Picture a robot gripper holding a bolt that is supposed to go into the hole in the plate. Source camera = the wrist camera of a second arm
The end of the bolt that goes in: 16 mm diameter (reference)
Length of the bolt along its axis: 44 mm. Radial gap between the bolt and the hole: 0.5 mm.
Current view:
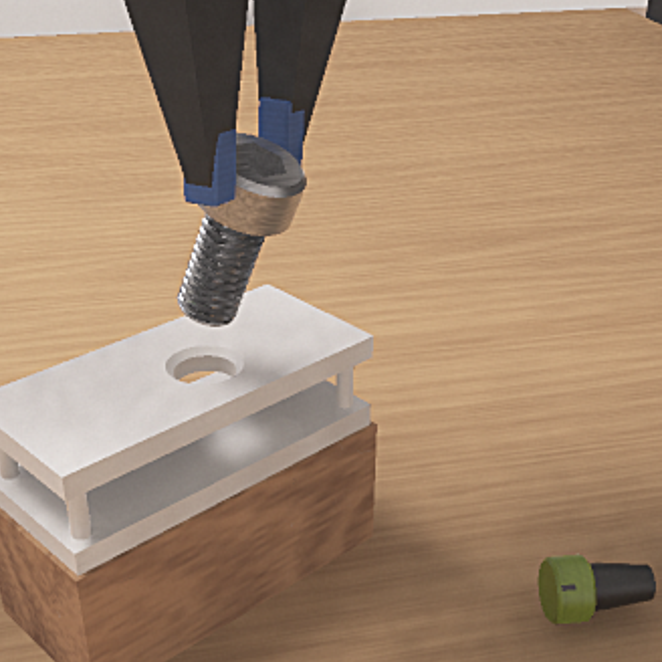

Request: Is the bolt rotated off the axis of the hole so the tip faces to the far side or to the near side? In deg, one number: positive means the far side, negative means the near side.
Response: 11
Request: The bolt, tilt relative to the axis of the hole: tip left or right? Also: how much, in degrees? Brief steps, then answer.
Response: Tip at (206, 308)
30 mm back along its center line: (240, 211)
If it were straight, that would be at (198, 195)
The difference has a component of 39.9 px right
At about 4.18 px/mm, that's 39.9 / 4.18 = 9.5 mm
Its back end leans asin(9.5 / 30) = 18° that way, so its tip points left
Answer: Left, 18°
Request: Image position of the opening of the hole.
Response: (204, 364)
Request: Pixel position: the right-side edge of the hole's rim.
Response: (236, 362)
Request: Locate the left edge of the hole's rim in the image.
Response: (172, 366)
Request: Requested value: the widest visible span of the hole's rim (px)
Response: 64 px
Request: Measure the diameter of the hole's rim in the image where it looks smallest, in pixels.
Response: 31 px
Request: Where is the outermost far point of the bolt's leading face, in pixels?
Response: (206, 291)
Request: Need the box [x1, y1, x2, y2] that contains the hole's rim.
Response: [172, 349, 236, 380]
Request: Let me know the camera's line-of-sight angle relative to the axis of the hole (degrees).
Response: 61°
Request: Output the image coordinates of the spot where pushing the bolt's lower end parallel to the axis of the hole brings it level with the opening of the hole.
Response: (209, 365)
